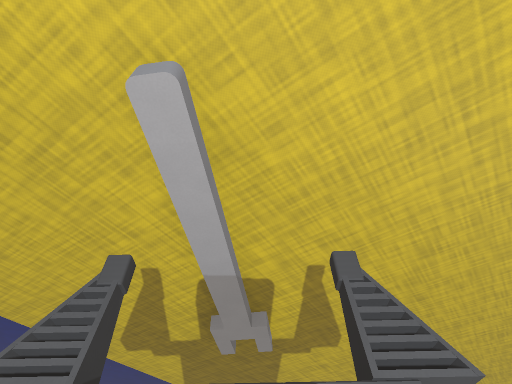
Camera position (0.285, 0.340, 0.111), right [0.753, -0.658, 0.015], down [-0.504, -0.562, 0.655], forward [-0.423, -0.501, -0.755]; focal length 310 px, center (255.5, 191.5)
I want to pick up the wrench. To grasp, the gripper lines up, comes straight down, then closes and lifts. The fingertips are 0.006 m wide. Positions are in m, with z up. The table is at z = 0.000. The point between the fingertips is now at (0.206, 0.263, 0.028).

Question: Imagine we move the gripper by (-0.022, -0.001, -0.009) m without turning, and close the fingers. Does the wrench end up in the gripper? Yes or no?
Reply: No
